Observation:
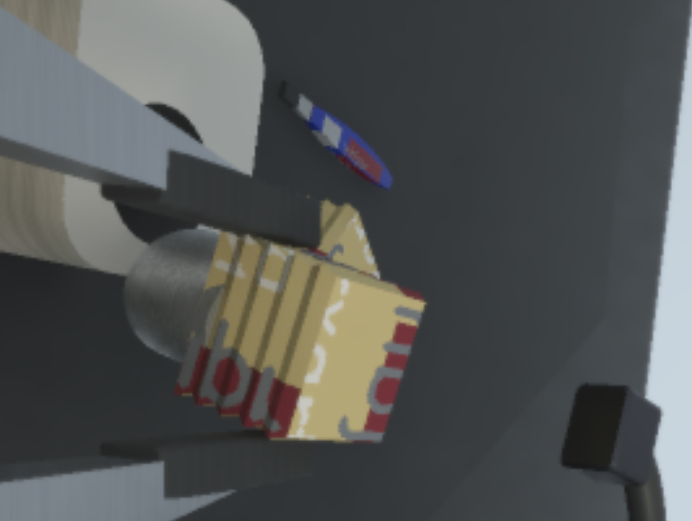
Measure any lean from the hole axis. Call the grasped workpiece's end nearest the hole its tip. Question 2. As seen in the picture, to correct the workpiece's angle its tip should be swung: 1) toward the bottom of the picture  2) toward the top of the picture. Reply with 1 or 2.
1

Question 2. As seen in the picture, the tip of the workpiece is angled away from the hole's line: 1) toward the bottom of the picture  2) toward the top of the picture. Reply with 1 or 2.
2

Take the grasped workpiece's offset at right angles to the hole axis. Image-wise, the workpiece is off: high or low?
Low

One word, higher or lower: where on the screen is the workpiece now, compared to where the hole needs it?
lower

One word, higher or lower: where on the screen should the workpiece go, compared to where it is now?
higher

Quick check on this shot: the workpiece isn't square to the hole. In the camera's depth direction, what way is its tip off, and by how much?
Away from the camera, 16°

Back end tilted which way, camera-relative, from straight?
Toward the camera.
